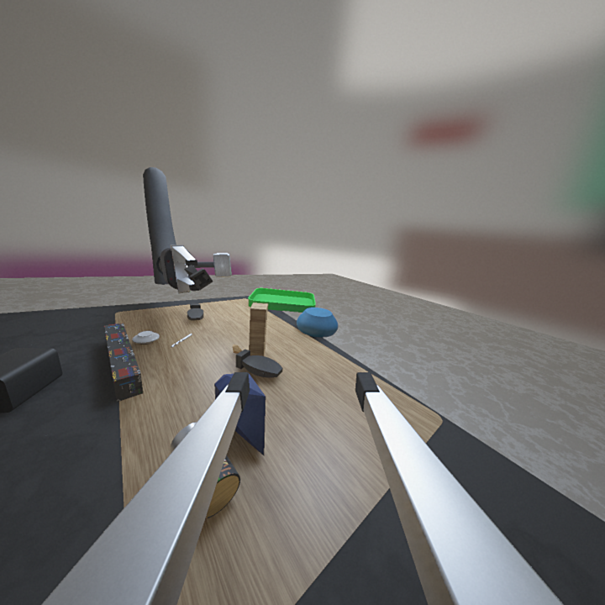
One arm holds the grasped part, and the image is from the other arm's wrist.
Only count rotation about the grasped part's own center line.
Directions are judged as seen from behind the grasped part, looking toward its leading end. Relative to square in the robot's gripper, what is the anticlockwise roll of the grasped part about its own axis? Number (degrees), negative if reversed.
-27.3

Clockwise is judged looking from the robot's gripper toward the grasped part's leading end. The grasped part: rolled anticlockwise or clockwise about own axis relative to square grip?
clockwise
